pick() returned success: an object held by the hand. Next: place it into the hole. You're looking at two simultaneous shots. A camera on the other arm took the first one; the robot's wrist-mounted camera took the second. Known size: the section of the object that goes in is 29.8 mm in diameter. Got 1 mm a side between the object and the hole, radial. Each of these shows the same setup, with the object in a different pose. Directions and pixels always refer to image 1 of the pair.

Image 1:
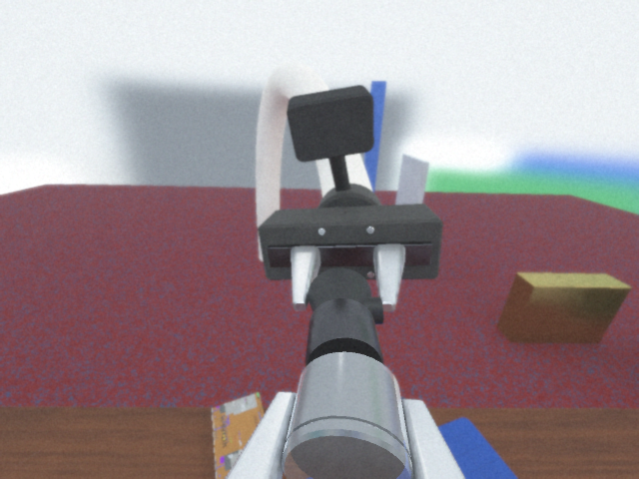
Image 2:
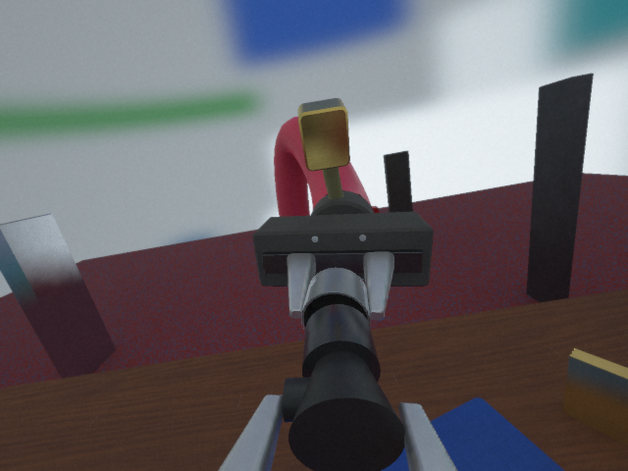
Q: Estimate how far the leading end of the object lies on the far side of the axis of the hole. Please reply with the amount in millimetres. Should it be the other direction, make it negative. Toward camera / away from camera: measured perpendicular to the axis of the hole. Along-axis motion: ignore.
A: -1

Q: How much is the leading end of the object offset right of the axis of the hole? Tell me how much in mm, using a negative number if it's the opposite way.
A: -2

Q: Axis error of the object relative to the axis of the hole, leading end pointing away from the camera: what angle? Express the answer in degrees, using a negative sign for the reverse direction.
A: 0

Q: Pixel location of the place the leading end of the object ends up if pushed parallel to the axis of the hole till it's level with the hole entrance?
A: [343, 386]

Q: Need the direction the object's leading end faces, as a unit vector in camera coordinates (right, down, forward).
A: [-0.03, 0.36, -0.93]

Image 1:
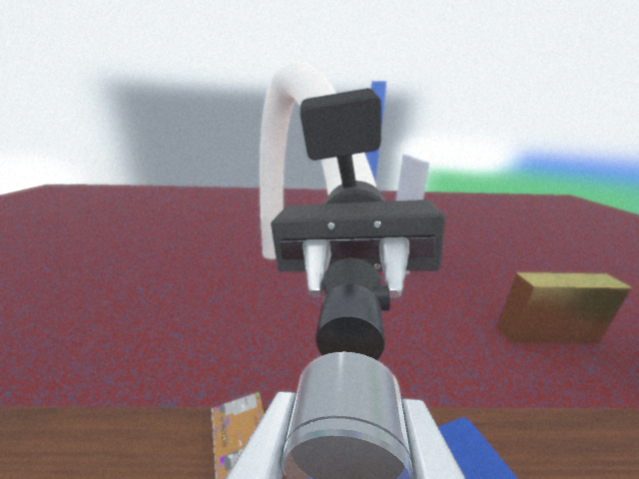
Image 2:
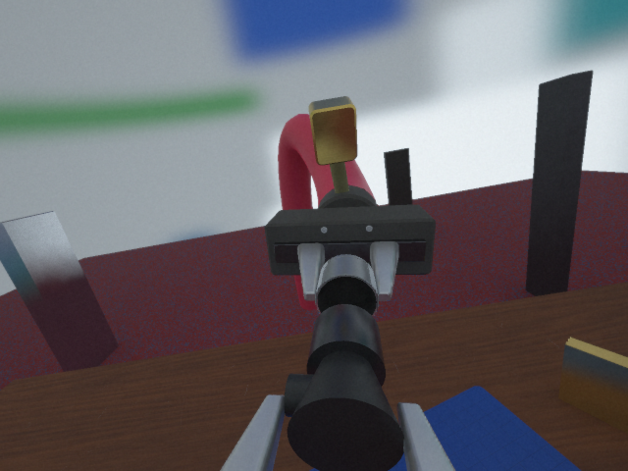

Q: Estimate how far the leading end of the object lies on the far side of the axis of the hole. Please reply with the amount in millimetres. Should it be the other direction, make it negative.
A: 0

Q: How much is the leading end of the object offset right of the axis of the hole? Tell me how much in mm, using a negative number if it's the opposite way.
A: 0

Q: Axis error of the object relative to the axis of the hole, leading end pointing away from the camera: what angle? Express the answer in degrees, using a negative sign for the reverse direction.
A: 0

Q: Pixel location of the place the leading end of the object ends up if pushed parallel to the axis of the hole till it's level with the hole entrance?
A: [348, 389]

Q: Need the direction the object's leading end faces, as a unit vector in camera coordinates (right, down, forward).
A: [-0.13, 0.37, -0.92]
